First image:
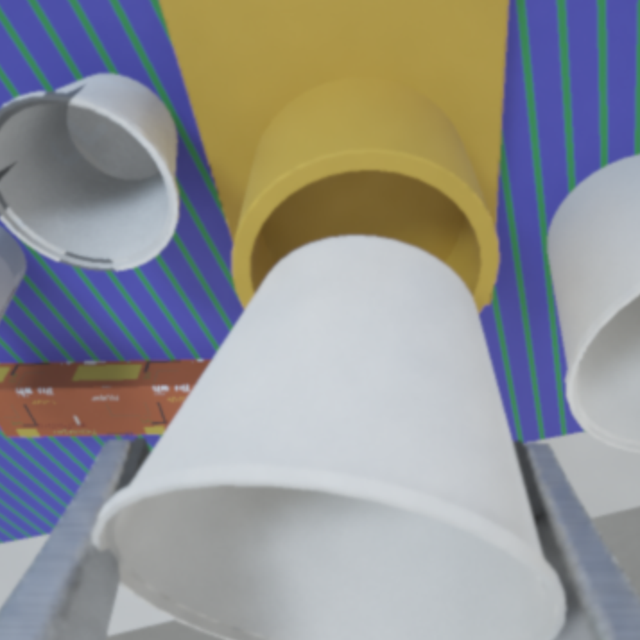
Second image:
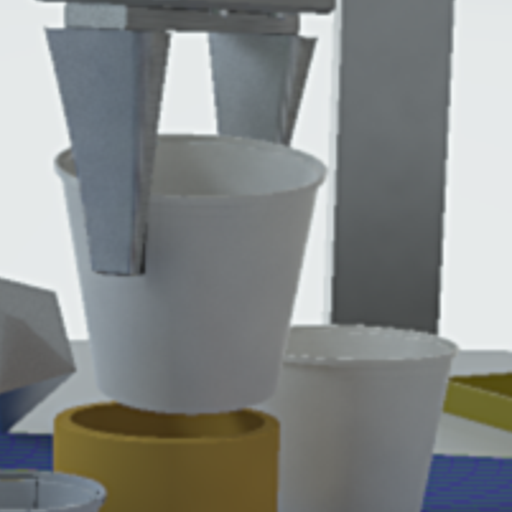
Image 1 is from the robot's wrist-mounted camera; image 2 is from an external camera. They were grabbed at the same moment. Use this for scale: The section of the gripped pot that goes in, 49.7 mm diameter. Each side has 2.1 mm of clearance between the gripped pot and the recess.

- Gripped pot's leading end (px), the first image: (366, 325)
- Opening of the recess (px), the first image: (365, 277)
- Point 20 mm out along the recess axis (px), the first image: (368, 333)
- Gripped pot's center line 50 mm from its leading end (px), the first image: (332, 532)
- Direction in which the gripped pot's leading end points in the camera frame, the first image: [0.14, -0.72, 0.68]
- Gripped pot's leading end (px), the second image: (187, 382)
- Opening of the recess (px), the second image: (167, 419)
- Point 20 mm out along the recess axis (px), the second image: (169, 347)
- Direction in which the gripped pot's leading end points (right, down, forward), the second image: [-0.05, 0.92, 0.38]
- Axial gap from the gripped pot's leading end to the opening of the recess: 10.8 mm
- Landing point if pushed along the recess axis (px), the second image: (186, 421)
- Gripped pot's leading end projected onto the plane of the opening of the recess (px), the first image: (364, 296)
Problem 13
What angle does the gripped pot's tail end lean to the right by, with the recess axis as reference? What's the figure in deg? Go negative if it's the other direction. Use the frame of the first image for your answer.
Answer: -9
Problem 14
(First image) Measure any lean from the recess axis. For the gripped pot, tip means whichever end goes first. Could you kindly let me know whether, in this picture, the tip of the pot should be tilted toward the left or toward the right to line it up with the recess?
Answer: The tip should be tilted toward the left.
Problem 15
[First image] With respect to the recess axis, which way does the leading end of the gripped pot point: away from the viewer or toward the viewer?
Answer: Toward
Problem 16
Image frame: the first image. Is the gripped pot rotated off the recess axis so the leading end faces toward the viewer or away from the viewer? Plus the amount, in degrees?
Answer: Toward, 3°
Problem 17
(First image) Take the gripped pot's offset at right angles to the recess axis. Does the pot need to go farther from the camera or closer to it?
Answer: Closer to the camera, by 5.7 mm.
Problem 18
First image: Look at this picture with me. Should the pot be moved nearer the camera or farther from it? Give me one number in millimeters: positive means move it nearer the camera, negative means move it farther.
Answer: +5.7 mm
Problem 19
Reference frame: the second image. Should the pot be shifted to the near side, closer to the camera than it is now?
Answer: No
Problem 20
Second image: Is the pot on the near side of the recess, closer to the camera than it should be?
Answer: Yes
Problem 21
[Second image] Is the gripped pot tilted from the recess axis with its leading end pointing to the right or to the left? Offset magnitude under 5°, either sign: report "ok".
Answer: ok
